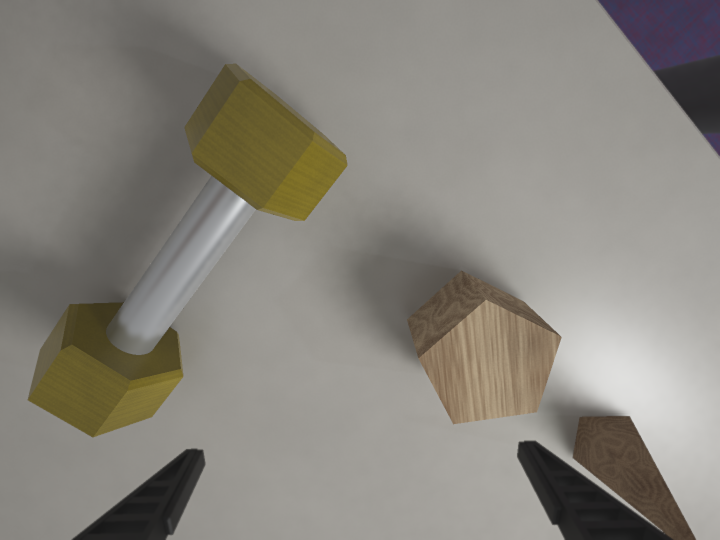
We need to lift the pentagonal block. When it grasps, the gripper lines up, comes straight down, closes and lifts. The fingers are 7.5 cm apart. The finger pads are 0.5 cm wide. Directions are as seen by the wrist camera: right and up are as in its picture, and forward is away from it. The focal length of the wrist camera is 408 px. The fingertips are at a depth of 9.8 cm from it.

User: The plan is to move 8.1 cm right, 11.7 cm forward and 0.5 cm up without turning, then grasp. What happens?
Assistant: A finger hits the pentagonal block on the way in.
